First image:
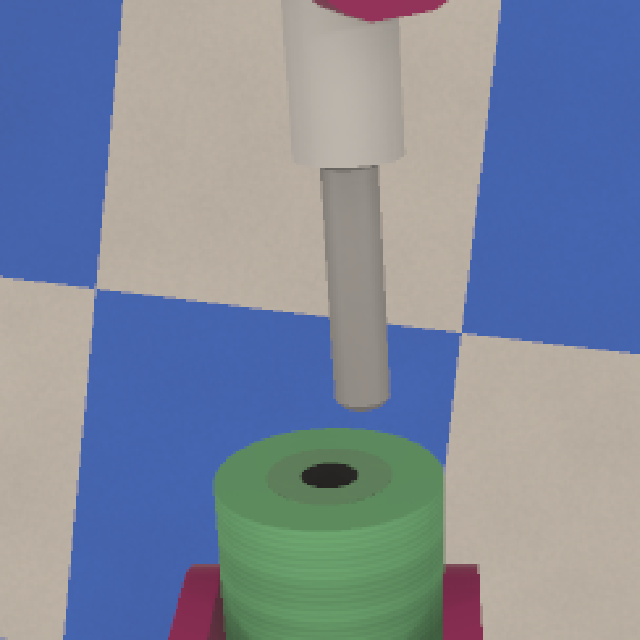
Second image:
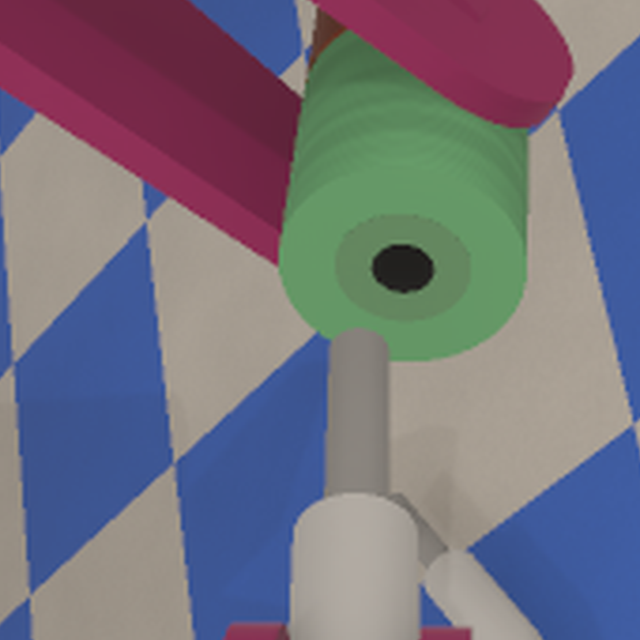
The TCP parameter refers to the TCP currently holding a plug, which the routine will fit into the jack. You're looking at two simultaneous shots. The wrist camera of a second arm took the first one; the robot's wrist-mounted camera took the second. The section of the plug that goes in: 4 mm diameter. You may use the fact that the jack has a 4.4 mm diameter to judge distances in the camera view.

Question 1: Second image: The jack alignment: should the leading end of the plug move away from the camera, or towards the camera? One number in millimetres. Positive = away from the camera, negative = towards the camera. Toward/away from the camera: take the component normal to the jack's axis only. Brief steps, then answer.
The second image: tip at (359, 345), jack at (403, 268)
The first image: tip at (363, 404), jack at (329, 475)
Let g be the gap along the axis, d the offset away from the second image's camera, and s the offset to the right in the second image
s ≈ -2.5 mm
In the second image it looks 5.4 mm out along the axis: 0.63 g + 0.78 d + 0.01 s = 5.4
In the first image it looks 5.1 mm out along the axis: 0.89 g + 0.18 d + 0.41 s = 5.1
Solving: g = 6.5 mm, d = 1.7 mm
Final answer: -1.7

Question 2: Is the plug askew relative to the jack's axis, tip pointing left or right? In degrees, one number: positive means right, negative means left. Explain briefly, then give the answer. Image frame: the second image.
Tip at (359, 345)
20 mm back along its center line: (355, 561)
If it were straight, that would be at (336, 561)
The difference has a component of 19.1 px right
At about 16.61 px/mm, that's 19.1 / 16.61 = 1.1 mm
Its rear end leans asin(1.1 / 20) = 3° that way, so its tip points left
Final answer: -3

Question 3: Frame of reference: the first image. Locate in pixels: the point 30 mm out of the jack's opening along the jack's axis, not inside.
(313, 71)

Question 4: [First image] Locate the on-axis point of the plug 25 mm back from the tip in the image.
(342, 50)

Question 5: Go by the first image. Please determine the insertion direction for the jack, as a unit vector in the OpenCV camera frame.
[0.00, 0.91, 0.42]

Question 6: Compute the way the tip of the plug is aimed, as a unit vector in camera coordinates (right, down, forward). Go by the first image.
[0.03, 0.93, 0.38]

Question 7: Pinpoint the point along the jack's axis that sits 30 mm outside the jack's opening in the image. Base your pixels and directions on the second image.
(375, 588)

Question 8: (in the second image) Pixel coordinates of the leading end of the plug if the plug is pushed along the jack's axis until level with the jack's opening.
(365, 284)

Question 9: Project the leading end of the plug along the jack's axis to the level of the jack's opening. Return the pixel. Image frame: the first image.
(365, 483)
